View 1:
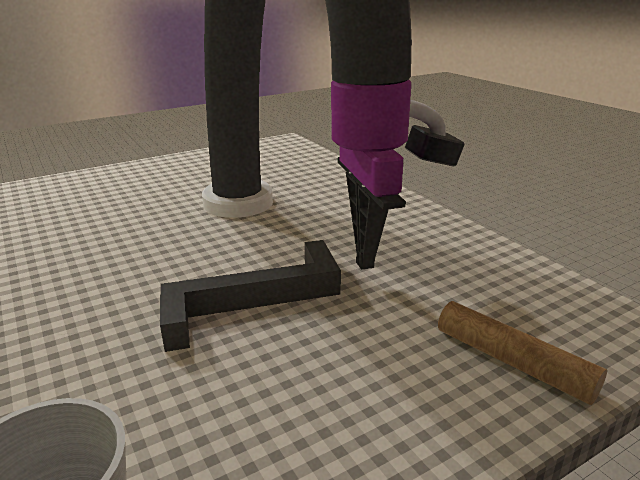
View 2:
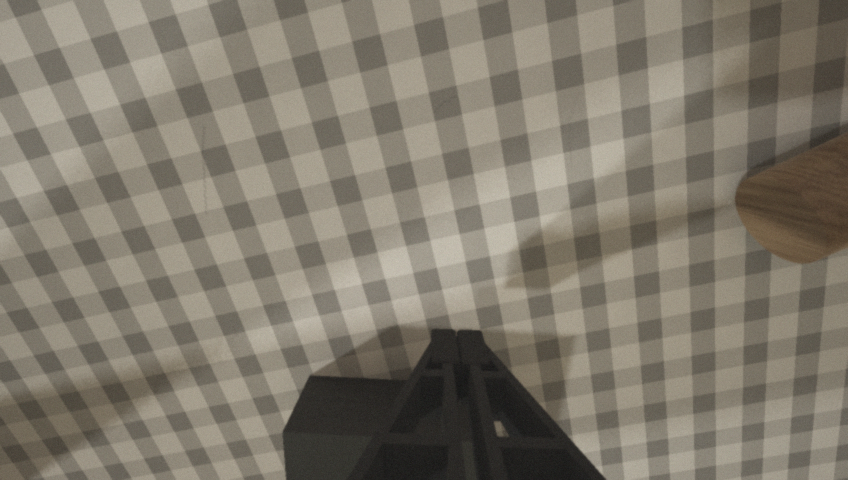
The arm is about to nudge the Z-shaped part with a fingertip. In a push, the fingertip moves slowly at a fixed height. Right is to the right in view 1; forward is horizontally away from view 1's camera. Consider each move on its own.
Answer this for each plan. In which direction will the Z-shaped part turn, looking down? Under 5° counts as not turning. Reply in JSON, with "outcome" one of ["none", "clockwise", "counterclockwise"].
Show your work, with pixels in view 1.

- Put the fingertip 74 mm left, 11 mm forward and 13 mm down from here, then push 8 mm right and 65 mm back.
Center of mass: (253, 289)
Path: (288, 271) to (294, 309)
Looking along the push, its line passes 35 mm left of the center of mass.
Pushing on the left turns it clockwise.
Answer: {"outcome": "clockwise"}

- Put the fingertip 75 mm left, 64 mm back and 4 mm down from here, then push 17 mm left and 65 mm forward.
Center of mass: (253, 289)
Path: (283, 307) to (269, 269)
Looking along the push, its line passes 20 mm right of the center of mass.
Pushing on the right turns it counterclockwise.
Answer: {"outcome": "counterclockwise"}
